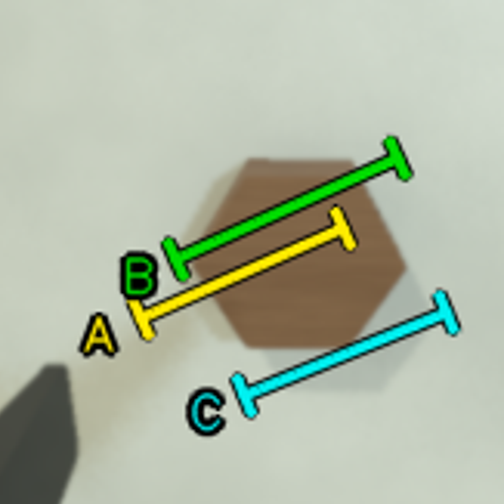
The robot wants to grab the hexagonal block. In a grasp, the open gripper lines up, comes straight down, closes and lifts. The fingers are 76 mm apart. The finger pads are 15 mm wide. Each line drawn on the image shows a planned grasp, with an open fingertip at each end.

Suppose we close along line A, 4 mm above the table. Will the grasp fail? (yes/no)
yes
